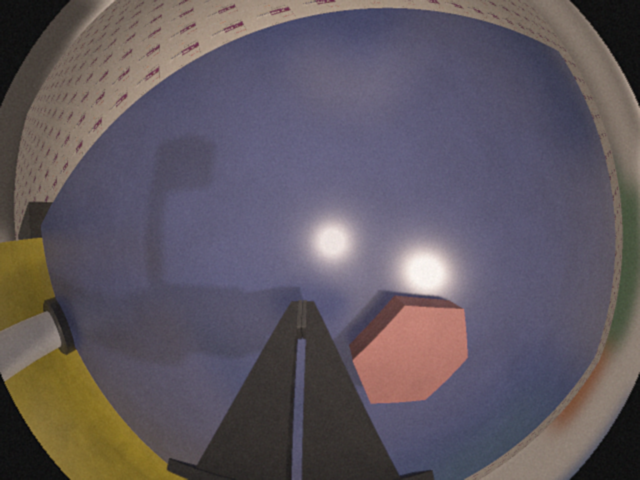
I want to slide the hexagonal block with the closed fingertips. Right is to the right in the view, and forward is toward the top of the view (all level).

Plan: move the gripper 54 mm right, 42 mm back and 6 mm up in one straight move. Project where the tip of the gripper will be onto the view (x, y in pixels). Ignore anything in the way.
(391, 366)

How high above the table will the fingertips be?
18 mm

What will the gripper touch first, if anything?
The hexagonal block

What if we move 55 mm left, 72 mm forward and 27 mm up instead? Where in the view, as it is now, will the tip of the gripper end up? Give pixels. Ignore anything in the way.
(184, 172)

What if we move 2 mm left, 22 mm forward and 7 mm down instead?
(300, 266)
